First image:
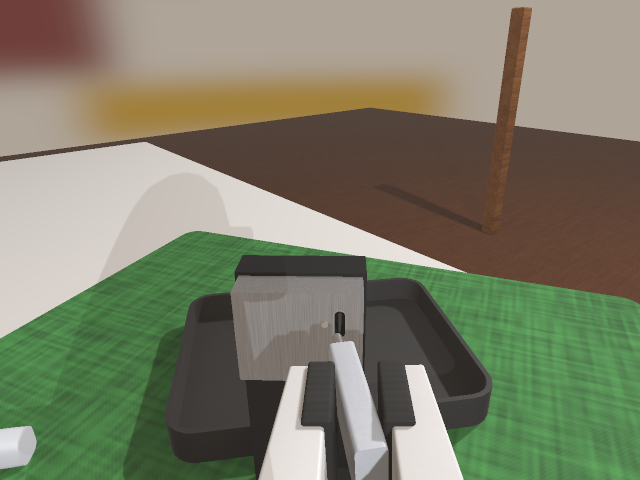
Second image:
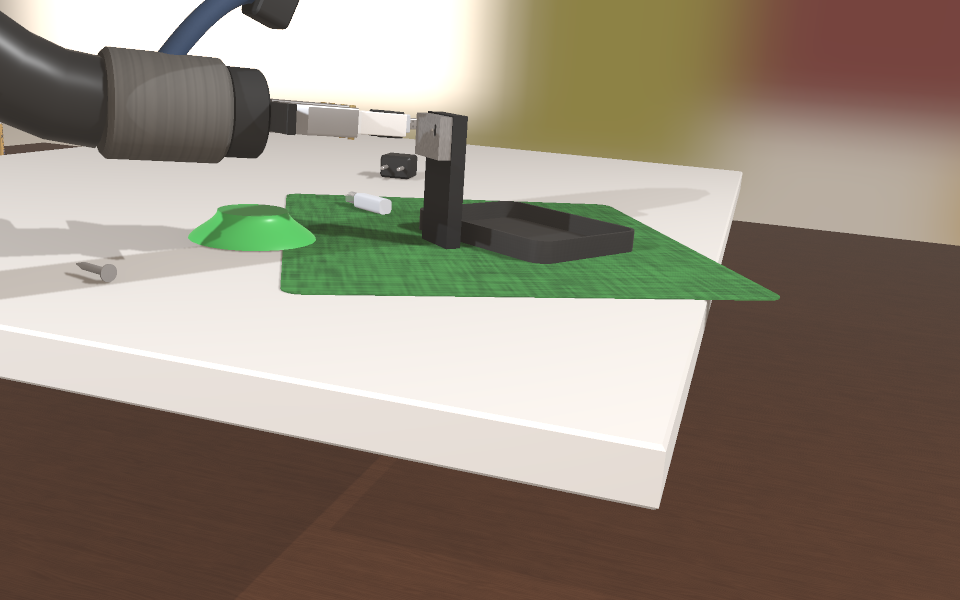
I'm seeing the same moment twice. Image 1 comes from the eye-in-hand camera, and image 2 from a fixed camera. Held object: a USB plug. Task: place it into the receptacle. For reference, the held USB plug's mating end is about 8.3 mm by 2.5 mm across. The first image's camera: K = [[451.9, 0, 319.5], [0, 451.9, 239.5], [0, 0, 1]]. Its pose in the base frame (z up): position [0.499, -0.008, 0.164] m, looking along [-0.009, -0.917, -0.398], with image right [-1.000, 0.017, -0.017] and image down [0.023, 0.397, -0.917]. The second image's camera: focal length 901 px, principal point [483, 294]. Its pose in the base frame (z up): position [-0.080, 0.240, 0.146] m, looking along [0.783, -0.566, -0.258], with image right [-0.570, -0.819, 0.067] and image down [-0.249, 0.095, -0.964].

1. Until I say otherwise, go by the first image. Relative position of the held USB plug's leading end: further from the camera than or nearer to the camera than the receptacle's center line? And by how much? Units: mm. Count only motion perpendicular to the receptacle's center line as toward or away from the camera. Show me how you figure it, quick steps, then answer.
The first image: tip at [337, 346], receptacle at [339, 324]
The second image: tip at [415, 123], receptacle at [435, 130]
Let g be the gap along the axis, d the offset away from the first image's camera, and s the offset to the right in the first image
s ≈ -0.5 mm
In the first image it looks 5.5 mm out along the axis: 0.56 g + 0.83 d = 5.5
In the second image it looks 14.4 mm out along the axis: 0.88 g + 0.06 d - 0.46 s = 14.4
Solving: g = 16.4 mm, d = -4.4 mm
=> 4.4 mm nearer
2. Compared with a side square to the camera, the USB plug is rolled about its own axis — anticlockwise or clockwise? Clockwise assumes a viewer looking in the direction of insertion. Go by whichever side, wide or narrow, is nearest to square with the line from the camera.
clockwise
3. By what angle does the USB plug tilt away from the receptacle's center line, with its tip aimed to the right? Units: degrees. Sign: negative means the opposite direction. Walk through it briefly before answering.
Tip at [337, 346]
30 mm back along its center line: [361, 438]
If it were straight, that would be at [334, 440]
The difference has a component of 27.9 px to the right
At about 5.14 px/mm, that's 27.9 / 5.14 = 5.4 mm
Its rear end leans asin(5.4 / 30) = 10° that way, so its tip points to the left
=> -10
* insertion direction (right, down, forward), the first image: [0.06, -0.40, 0.92]
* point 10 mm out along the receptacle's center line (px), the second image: [423, 130]
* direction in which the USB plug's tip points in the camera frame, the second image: [0.75, -0.11, 0.65]
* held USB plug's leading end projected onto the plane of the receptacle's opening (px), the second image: [435, 124]
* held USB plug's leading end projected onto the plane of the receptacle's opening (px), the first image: [338, 311]
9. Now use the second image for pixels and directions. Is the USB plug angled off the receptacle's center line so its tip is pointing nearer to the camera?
no
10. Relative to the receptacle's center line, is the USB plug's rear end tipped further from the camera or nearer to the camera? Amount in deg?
10° nearer
